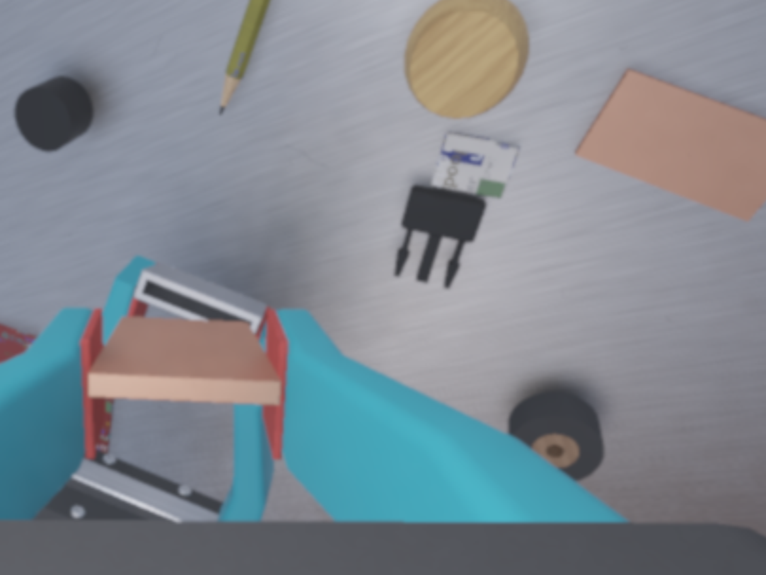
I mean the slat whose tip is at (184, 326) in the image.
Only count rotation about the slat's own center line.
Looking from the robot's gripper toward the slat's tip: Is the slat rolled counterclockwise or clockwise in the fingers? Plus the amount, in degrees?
clockwise, 2 degrees

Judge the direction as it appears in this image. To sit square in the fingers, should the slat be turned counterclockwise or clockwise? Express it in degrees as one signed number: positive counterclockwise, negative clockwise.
+2
